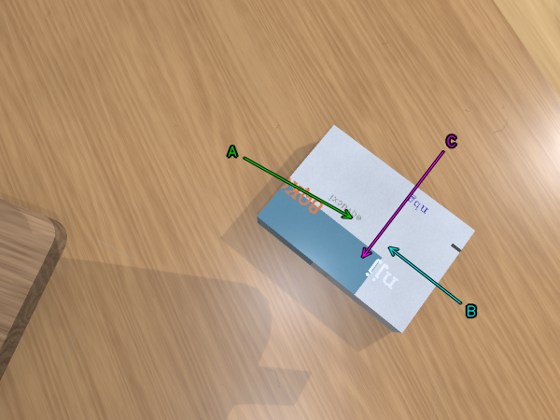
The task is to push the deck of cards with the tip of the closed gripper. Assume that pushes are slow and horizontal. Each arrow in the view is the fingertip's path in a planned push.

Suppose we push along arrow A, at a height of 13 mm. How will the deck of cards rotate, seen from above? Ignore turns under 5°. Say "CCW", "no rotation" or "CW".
no rotation
